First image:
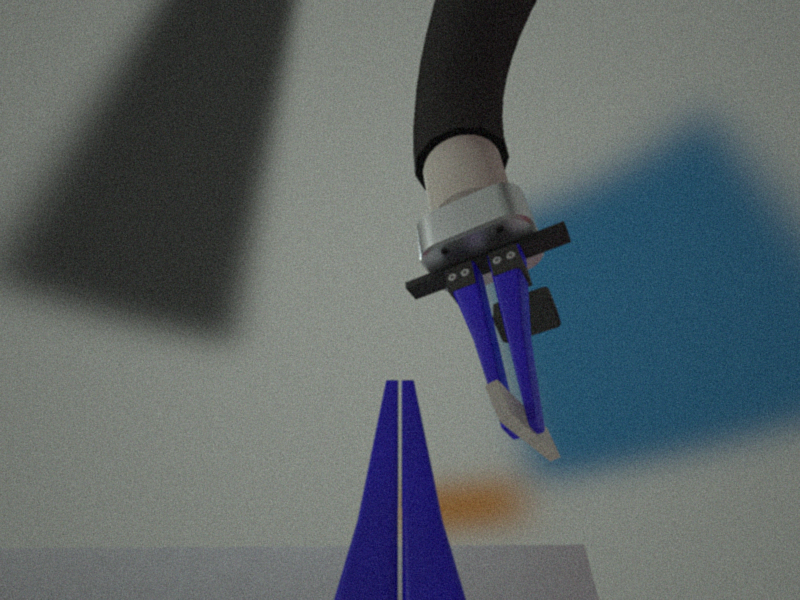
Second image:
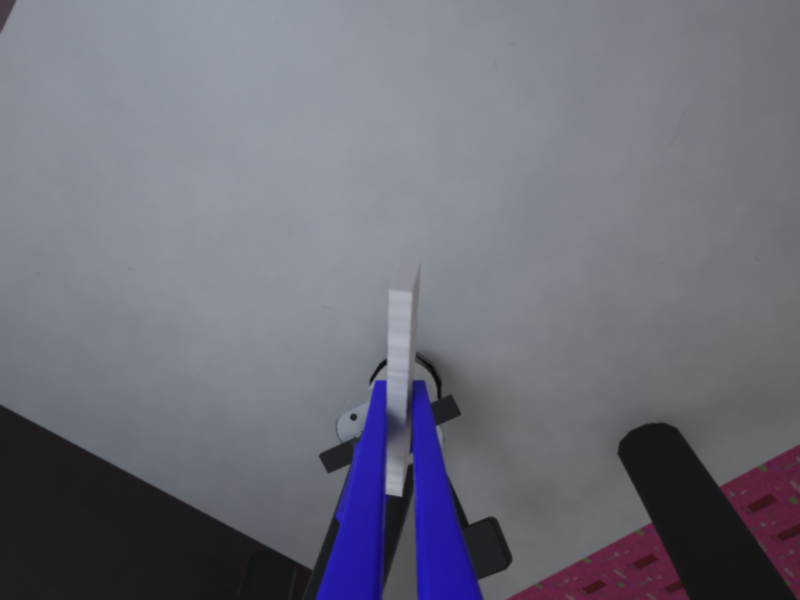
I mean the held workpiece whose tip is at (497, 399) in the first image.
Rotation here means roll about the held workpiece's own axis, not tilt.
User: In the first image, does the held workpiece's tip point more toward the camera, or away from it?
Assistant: toward

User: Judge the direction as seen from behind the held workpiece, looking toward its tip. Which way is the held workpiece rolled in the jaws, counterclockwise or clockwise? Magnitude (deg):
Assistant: 10° clockwise

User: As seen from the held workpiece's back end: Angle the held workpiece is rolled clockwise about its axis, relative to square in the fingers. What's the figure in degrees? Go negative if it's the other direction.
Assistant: 10
